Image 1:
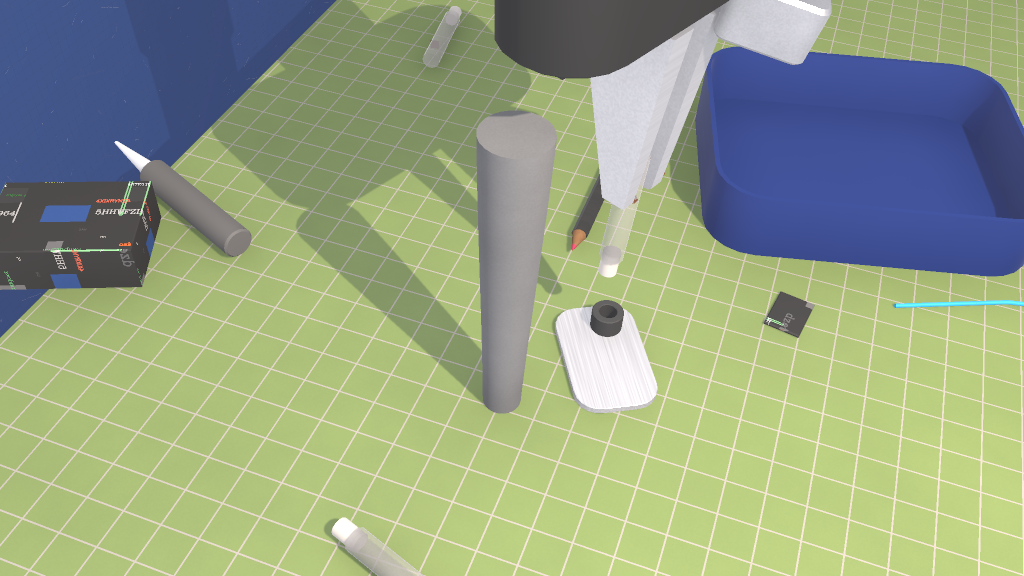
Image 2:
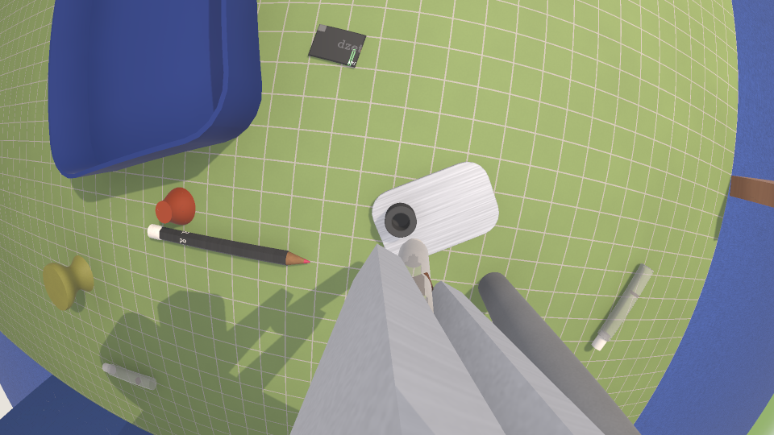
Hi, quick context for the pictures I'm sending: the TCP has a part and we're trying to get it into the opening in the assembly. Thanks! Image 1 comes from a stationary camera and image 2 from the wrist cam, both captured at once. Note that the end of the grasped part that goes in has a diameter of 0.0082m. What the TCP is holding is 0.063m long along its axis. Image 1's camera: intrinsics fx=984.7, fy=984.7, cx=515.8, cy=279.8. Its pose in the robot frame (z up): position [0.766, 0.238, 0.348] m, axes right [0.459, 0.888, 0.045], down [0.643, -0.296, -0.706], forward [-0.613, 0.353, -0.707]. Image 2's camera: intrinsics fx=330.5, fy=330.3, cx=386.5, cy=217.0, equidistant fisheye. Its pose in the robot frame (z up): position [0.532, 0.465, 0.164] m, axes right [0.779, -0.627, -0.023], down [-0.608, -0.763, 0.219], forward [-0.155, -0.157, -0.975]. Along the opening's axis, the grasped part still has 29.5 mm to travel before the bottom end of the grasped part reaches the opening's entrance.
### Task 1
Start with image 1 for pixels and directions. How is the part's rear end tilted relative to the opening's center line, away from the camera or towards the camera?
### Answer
Away

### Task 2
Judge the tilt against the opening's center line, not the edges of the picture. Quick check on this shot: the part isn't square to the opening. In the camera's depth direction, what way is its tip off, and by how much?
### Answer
Toward the camera, 4°

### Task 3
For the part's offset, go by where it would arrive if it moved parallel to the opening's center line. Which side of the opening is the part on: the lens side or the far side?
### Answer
the lens side

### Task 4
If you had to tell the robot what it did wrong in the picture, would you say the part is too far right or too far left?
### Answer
I'd say it's too far left.

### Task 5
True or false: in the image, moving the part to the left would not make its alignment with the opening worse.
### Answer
False

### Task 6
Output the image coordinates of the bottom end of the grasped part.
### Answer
(607, 271)

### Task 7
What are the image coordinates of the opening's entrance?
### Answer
(608, 311)

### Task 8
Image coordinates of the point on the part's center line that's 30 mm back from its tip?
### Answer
(621, 218)

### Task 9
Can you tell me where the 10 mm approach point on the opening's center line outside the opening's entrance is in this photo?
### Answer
(610, 296)

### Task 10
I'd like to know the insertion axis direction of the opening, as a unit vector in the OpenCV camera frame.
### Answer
[-0.05, 0.71, 0.71]

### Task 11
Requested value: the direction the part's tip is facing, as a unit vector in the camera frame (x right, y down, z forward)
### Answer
[-0.14, 0.74, 0.66]

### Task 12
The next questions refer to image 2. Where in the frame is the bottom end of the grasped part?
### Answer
(414, 248)

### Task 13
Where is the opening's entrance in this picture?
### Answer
(400, 222)

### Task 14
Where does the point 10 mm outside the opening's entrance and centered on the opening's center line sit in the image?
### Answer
(401, 227)

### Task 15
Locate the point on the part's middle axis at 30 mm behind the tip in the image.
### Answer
(412, 272)

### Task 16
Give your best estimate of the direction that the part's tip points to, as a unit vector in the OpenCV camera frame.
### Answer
[0.10, -0.14, 0.99]

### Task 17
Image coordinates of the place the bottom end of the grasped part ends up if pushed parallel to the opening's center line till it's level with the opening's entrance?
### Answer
(410, 228)

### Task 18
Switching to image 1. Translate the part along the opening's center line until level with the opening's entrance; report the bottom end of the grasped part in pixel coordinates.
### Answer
(600, 316)
